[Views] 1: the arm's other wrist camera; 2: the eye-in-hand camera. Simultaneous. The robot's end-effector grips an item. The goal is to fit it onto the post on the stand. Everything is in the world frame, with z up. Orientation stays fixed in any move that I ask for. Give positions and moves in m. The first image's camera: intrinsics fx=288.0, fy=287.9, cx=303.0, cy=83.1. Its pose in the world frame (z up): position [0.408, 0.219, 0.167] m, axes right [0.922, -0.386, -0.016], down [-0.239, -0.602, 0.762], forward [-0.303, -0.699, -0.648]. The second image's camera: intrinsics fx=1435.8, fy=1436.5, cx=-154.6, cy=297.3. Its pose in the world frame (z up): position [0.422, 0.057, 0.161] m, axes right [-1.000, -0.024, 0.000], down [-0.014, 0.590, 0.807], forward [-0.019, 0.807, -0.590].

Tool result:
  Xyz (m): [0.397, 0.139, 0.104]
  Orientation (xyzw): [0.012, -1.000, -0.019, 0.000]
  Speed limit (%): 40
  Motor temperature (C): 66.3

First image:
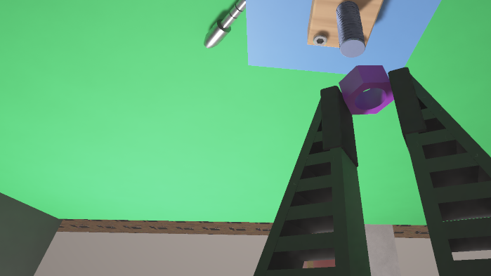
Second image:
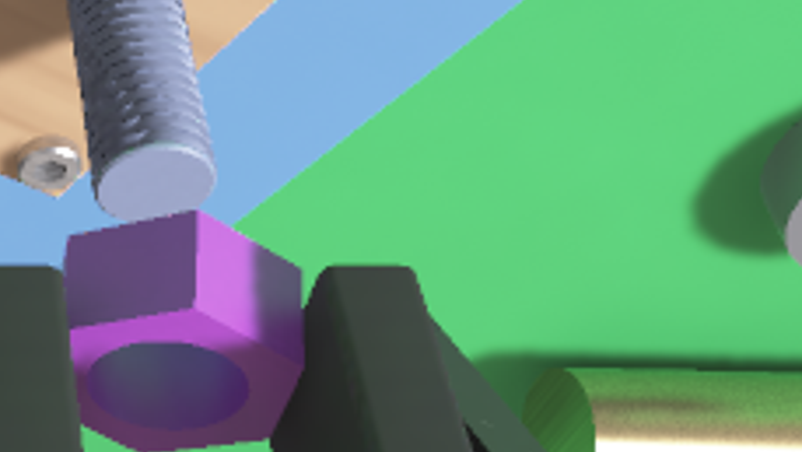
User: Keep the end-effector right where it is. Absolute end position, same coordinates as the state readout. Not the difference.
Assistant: [0.397, 0.139, 0.104]
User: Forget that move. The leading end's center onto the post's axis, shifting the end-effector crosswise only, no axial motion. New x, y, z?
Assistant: [0.396, 0.143, 0.104]
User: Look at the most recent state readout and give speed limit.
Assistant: 40%
